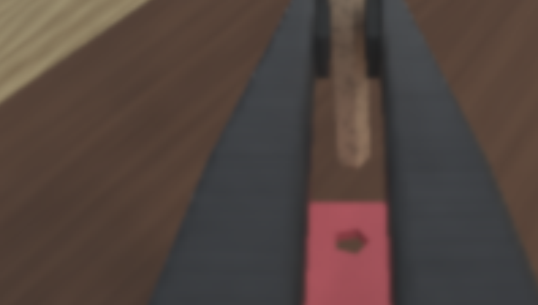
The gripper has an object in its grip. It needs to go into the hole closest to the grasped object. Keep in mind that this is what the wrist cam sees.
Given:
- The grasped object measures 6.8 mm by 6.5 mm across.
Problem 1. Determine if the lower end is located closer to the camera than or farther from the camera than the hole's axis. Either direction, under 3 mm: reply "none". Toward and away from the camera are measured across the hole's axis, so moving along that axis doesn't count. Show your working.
Lower end at (352, 158), hole at (350, 241)
Gap along the axis ≈ 20.6 mm
Pushed straight in, it lands at (352, 228)
Its miss has a component of 12.6 px farther from the camera
Scale that way ≈ 3.2 px/mm
Offset = 12.6 / 3.2 = 3.9 mm
Final answer: farther

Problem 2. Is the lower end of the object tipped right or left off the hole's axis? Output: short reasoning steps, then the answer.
Lower end at (352, 158)
30 mm back along its center line: (347, 37)
If it were straight, that would be at (352, 37)
The difference has a component of 4.9 px left
At about 5.27 px/mm, that's 4.9 / 5.27 = 0.9 mm
Its rear end leans asin(0.9 / 30) = 2° that way, so its lower end points right
Final answer: right

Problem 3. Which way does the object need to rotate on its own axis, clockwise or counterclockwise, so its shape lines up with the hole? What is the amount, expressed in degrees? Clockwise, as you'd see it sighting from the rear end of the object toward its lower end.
Unclear from this view: probably between 15° clockwise and 14° counterclockwise. A closer look or another angle would help.

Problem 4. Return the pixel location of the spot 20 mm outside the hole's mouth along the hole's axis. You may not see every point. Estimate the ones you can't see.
(351, 172)

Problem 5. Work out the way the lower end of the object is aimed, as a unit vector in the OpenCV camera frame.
[0.03, 0.85, 0.53]

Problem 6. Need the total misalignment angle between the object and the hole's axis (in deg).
2°
